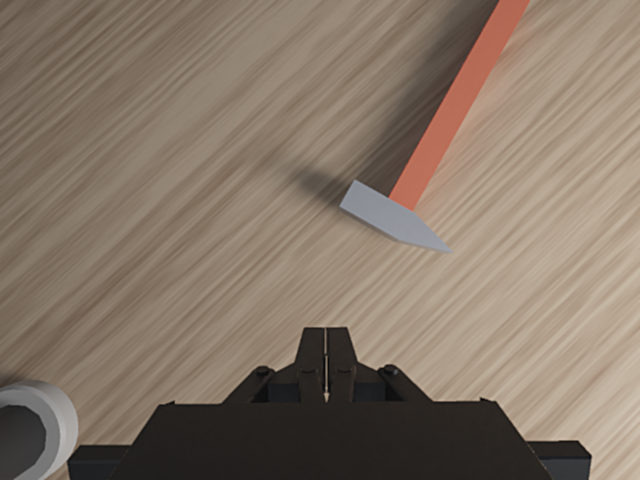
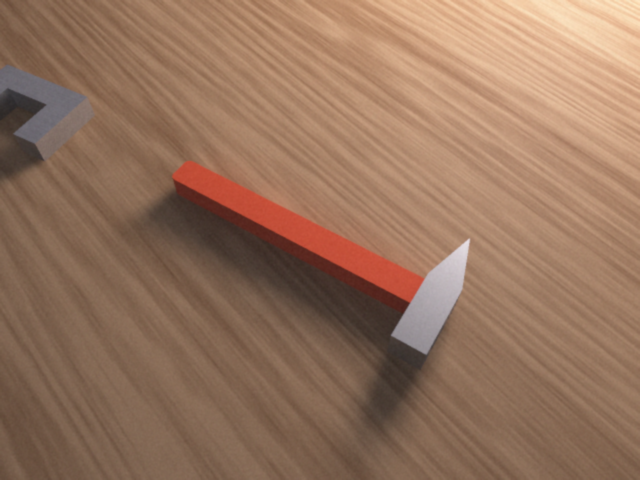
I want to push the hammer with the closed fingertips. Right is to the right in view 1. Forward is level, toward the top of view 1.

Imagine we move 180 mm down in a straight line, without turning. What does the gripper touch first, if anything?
Nothing
